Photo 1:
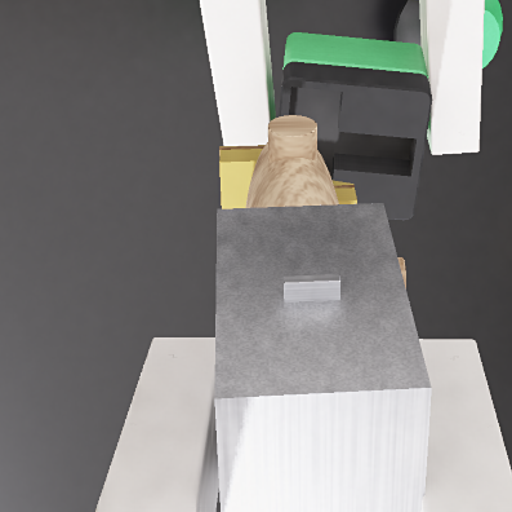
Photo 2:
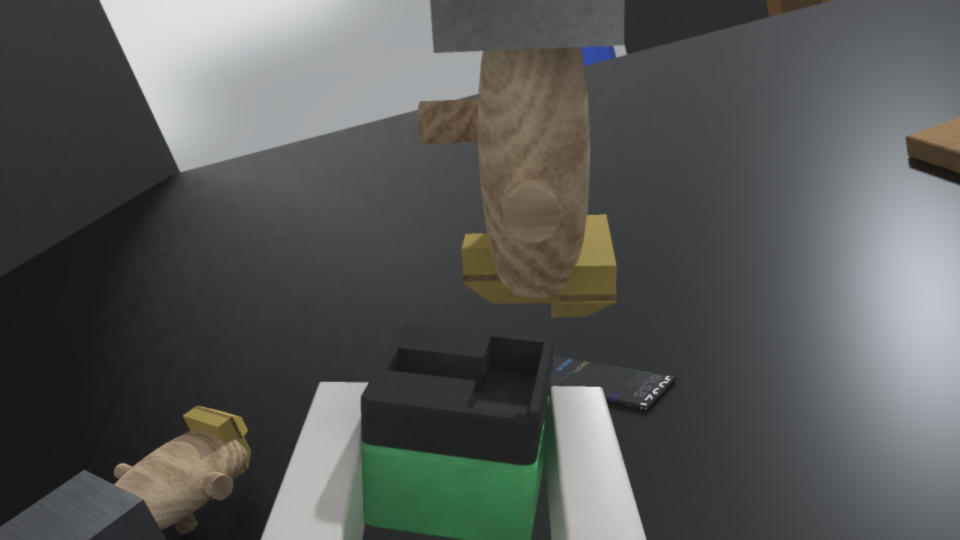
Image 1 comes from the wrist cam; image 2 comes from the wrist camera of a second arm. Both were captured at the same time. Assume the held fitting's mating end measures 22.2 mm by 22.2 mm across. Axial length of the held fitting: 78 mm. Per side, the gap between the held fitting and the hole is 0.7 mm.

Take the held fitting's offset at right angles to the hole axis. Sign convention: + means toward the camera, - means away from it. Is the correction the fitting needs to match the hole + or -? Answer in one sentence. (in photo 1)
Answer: The correction is +.
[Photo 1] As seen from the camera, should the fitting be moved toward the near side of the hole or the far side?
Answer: near
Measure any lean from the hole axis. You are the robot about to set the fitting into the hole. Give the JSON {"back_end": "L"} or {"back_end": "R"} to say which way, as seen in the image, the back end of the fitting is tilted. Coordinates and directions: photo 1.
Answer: {"back_end": "R"}
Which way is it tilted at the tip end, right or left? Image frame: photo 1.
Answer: left
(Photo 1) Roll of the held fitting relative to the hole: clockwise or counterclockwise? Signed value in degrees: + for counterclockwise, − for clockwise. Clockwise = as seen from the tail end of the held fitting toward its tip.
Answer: +5
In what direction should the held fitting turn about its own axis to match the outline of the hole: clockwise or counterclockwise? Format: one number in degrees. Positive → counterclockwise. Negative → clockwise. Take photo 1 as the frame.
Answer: -5
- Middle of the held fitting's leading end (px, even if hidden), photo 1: [286, 191]
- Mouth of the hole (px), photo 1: [350, 152]
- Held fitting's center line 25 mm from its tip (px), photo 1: [295, 271]
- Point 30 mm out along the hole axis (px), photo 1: [352, 238]
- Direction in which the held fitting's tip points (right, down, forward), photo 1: [-0.09, -0.46, 0.88]
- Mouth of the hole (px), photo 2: [463, 367]
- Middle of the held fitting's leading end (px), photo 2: [538, 297]
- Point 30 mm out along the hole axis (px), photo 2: [470, 187]
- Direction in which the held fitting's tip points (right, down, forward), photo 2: [0.05, 0.93, 0.37]
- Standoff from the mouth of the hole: 12.4 mm
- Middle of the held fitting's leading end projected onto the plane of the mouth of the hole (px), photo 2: [533, 367]
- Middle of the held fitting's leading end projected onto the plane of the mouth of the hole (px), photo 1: [289, 158]
